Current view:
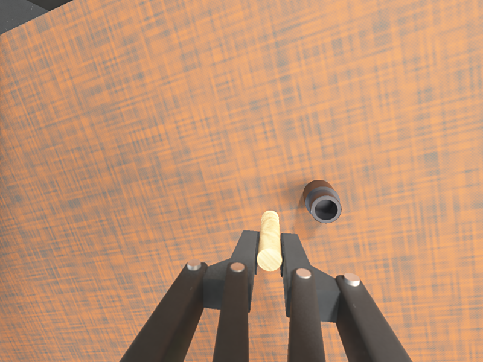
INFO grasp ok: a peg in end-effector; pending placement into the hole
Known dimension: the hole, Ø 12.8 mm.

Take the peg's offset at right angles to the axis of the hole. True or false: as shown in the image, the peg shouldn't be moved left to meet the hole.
True
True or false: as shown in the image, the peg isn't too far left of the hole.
False
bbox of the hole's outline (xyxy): [314, 199, 337, 220]
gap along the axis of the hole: 1.9 mm
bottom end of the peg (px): (270, 218)
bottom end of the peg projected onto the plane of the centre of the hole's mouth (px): (270, 217)
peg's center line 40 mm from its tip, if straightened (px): (265, 253)
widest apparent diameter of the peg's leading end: 17 px
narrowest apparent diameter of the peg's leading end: 16 px
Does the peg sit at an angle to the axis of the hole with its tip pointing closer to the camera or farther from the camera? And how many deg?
farther, 1 degree
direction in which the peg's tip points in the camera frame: [0.12, -0.21, 0.97]
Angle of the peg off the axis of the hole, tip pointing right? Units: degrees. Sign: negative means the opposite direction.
-3
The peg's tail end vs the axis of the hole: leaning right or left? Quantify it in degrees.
right, 3 degrees
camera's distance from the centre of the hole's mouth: 14.6 cm
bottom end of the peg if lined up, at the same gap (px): (326, 211)
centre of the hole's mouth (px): (326, 210)
